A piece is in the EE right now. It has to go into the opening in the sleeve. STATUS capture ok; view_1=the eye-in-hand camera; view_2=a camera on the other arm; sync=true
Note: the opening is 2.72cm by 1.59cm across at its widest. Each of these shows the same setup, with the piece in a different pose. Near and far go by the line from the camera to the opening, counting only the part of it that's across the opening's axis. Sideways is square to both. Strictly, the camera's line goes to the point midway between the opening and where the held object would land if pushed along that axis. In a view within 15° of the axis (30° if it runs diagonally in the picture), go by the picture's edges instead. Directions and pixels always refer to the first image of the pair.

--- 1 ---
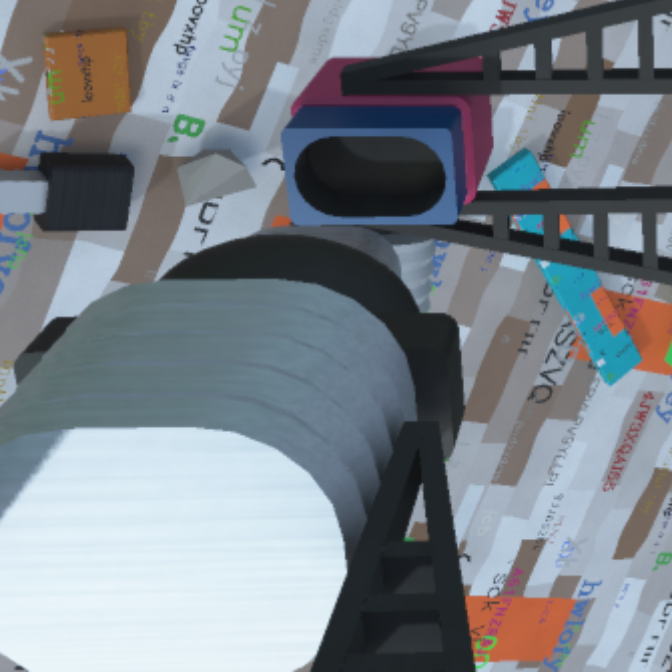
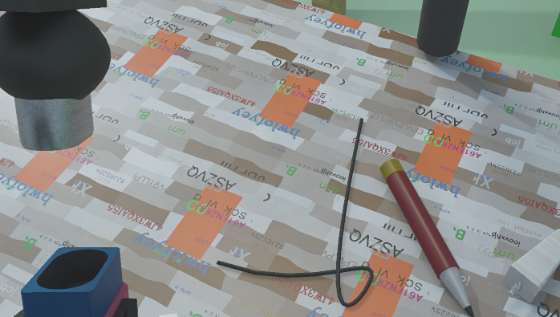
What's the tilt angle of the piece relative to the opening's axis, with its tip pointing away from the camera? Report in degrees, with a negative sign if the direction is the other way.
0
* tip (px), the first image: (320, 266)
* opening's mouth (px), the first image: (370, 177)
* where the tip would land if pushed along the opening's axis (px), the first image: (370, 177)

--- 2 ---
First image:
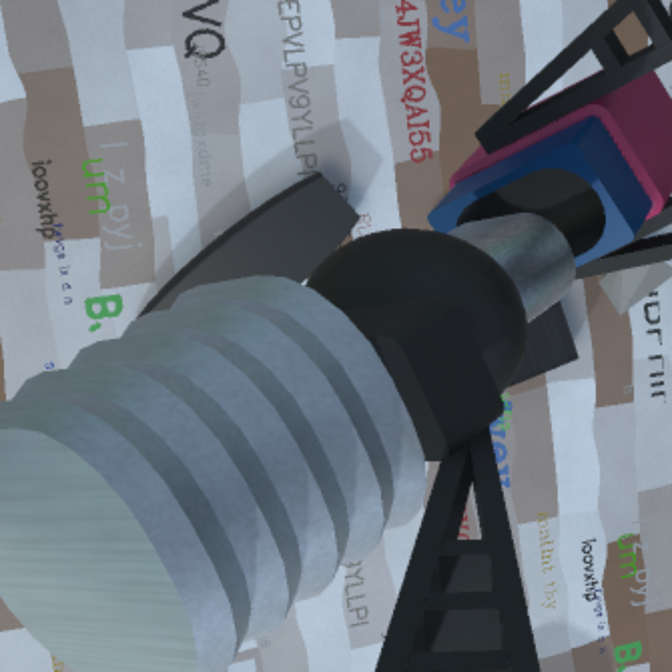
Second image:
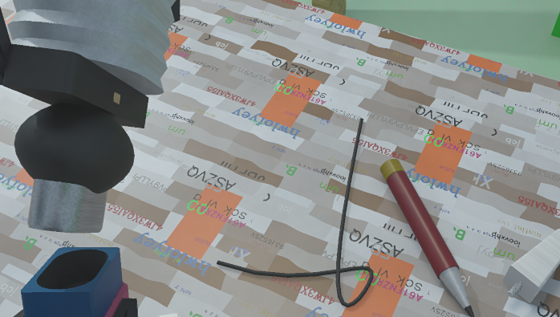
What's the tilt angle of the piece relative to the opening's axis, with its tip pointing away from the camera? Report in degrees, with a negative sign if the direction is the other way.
-16
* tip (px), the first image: (515, 257)
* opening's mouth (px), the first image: (529, 227)
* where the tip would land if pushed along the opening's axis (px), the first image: (542, 221)

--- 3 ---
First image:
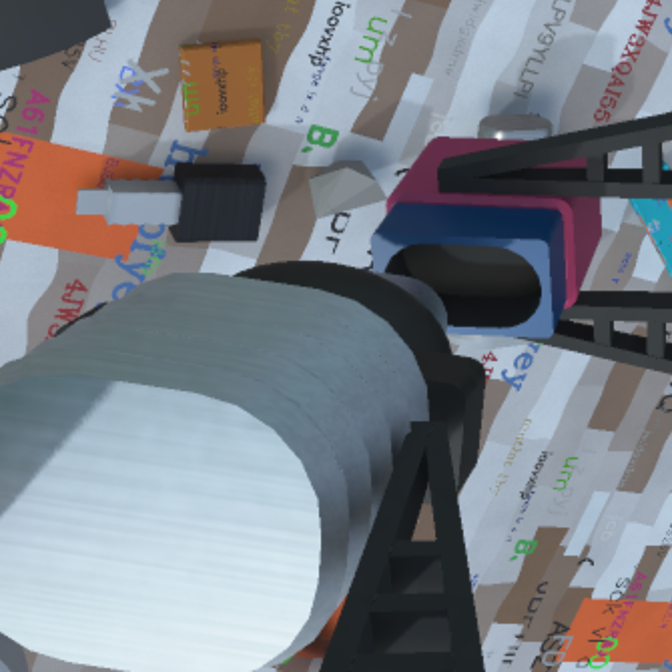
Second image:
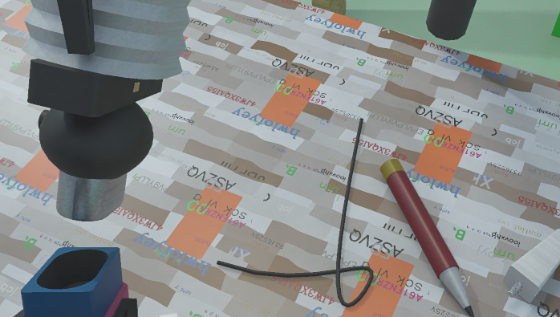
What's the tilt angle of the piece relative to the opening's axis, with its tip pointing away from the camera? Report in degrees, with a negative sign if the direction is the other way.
+10
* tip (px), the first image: (370, 312)
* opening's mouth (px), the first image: (462, 286)
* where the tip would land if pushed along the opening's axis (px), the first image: (399, 268)

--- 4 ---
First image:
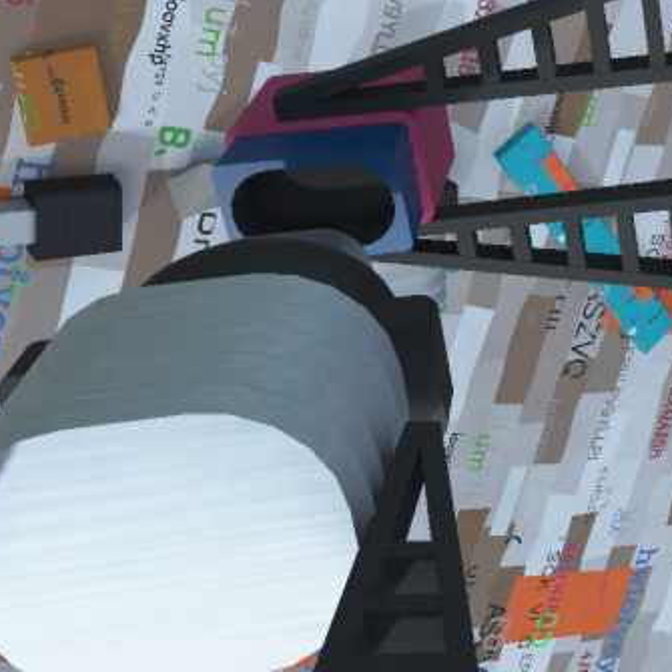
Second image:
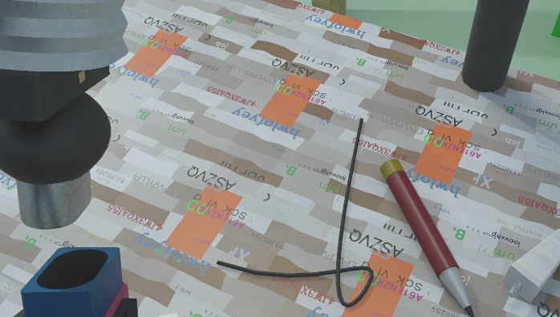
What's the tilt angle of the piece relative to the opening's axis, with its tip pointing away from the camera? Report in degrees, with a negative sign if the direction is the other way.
+5
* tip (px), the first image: (290, 272)
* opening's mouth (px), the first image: (313, 209)
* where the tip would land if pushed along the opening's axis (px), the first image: (316, 223)

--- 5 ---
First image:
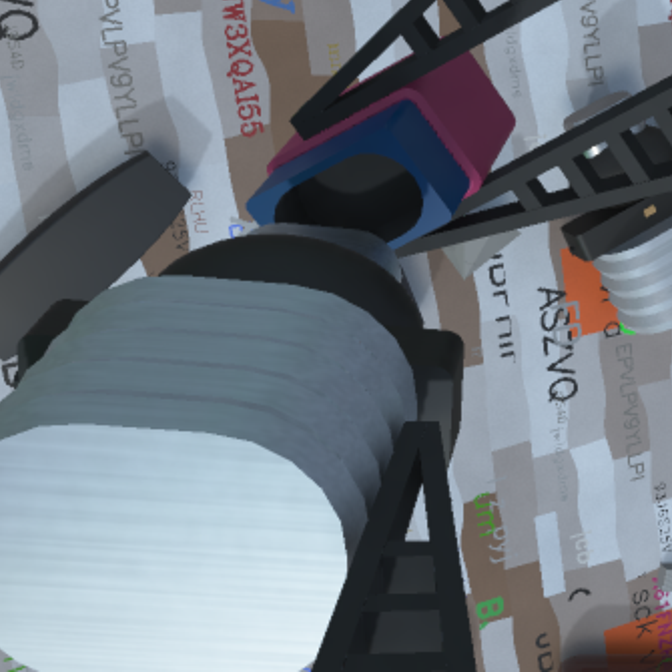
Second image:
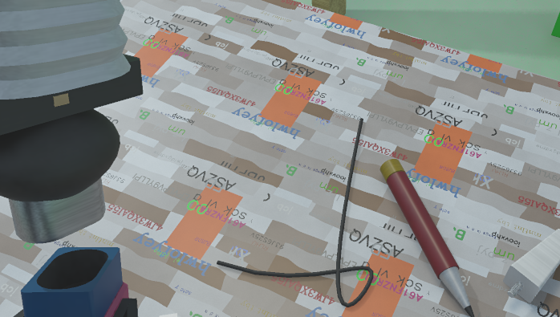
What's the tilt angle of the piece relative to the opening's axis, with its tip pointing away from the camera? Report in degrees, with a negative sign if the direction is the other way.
+8
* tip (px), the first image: (320, 266)
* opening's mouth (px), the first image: (348, 211)
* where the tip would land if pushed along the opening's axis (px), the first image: (348, 227)

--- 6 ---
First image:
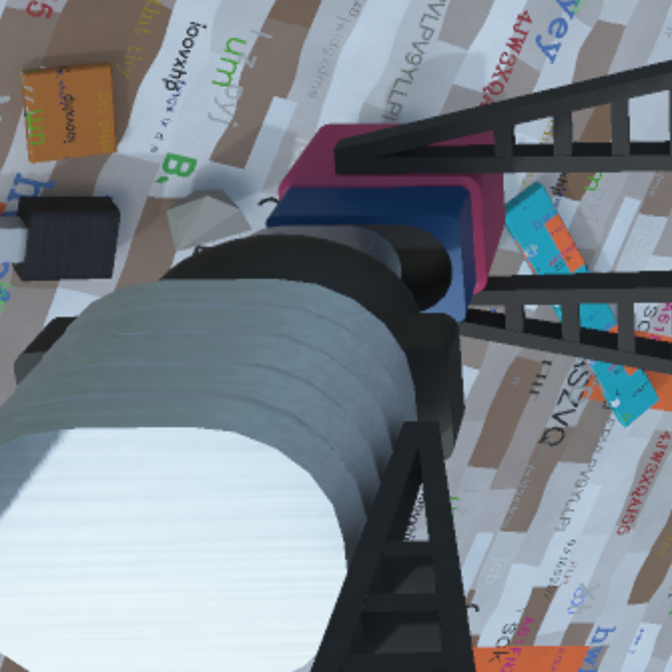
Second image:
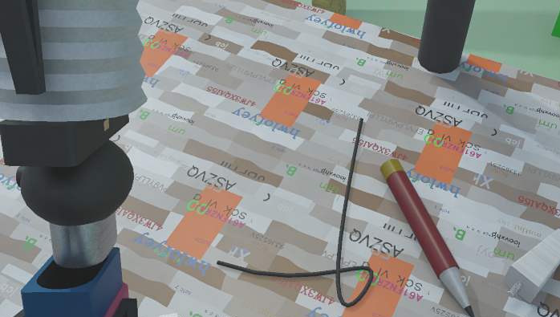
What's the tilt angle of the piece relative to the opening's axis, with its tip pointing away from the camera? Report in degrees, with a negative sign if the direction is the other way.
0
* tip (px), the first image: (320, 266)
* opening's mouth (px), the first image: (367, 269)
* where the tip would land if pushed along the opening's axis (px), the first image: (324, 259)
